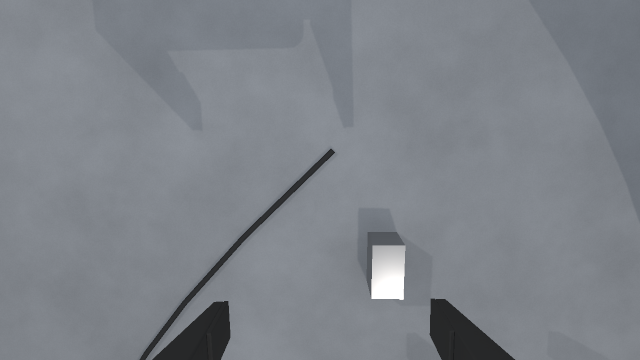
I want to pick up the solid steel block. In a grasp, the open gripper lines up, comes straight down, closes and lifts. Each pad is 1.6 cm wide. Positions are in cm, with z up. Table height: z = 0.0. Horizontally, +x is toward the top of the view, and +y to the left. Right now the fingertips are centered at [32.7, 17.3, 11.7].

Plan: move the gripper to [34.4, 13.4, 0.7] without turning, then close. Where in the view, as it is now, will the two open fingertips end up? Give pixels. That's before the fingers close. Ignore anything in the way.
[327, 211] and [445, 209]

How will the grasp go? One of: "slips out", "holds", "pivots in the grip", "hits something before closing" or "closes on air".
closes on air

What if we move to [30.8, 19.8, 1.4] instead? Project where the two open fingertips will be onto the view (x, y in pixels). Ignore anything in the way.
[232, 265] and [350, 263]

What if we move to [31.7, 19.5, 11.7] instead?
[175, 341] and [372, 339]

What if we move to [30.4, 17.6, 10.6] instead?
[230, 355] and [412, 353]
